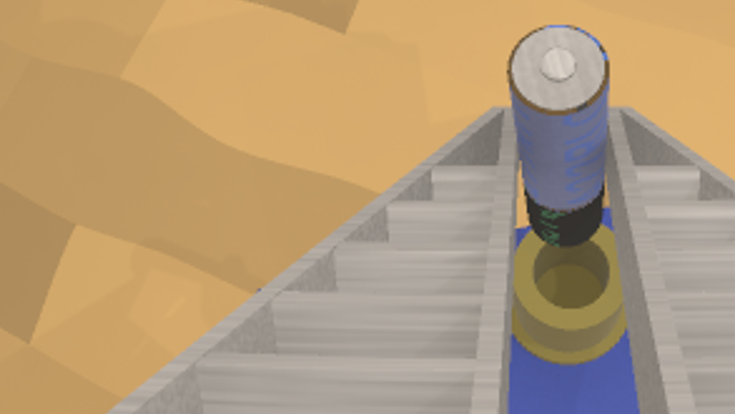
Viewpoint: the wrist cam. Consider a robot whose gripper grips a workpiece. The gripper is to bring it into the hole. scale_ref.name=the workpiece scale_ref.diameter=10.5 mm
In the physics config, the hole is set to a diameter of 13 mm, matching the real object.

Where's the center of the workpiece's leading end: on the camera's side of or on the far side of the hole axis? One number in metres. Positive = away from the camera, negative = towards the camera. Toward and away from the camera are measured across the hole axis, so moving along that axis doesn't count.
-0.001
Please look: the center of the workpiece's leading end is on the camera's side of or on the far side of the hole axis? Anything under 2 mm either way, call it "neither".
neither
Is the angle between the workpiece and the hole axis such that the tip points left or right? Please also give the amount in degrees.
2° right
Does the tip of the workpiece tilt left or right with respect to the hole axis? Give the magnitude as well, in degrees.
2° right
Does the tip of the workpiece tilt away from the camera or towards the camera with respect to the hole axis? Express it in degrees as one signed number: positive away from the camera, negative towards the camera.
-1
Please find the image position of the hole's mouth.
[571, 271]
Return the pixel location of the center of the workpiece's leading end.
[565, 212]
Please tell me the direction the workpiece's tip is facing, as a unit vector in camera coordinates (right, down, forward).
[0.04, 0.39, 0.92]
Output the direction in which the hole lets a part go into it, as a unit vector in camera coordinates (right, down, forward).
[0.00, 0.37, 0.93]
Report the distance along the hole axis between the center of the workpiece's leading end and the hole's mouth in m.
0.034 m
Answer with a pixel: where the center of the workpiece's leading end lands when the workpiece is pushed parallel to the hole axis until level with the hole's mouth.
[560, 276]
